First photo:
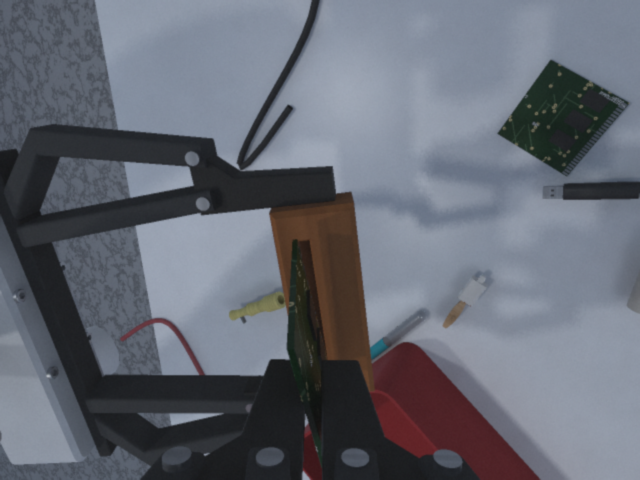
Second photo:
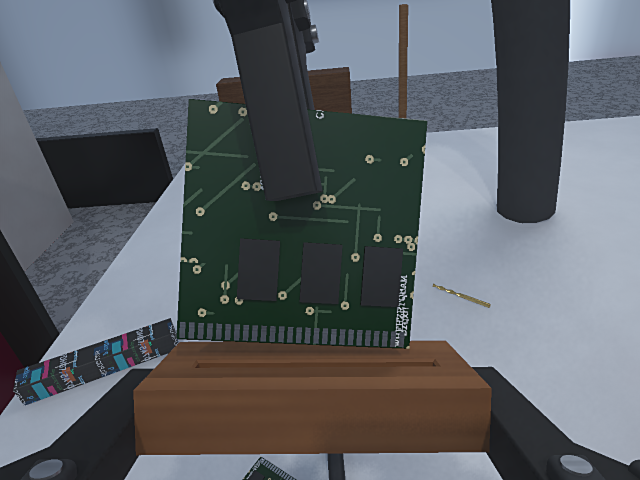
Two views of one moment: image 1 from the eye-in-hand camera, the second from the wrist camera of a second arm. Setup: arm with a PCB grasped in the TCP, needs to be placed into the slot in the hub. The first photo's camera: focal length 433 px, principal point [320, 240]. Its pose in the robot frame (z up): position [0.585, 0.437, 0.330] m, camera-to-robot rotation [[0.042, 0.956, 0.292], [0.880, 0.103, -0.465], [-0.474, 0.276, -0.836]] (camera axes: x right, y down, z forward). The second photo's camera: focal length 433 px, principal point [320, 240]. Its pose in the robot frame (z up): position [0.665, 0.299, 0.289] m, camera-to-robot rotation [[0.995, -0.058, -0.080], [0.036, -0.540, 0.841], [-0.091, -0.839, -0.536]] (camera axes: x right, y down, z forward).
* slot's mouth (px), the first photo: [315, 314]
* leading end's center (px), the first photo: [312, 309]
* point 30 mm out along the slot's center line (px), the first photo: [313, 369]
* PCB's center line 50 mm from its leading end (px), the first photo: [317, 431]
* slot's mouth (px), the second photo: [316, 363]
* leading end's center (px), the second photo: [295, 343]
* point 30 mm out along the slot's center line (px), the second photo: [316, 233]
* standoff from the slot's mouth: 4.7 mm
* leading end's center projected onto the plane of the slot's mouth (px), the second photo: [295, 363]
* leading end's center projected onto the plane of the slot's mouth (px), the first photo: [313, 302]
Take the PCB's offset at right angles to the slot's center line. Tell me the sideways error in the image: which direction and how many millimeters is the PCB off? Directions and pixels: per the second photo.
Left, 4.8 mm
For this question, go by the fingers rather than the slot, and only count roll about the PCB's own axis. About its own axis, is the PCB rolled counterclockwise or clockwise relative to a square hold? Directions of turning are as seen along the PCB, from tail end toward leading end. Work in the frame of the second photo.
counterclockwise
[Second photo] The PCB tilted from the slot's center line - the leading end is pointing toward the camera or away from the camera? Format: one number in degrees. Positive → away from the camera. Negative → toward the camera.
-2
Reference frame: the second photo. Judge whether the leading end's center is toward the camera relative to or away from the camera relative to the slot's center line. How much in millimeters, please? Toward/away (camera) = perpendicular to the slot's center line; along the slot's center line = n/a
0.0 mm
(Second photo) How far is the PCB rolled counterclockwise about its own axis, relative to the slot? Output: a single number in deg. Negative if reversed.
4
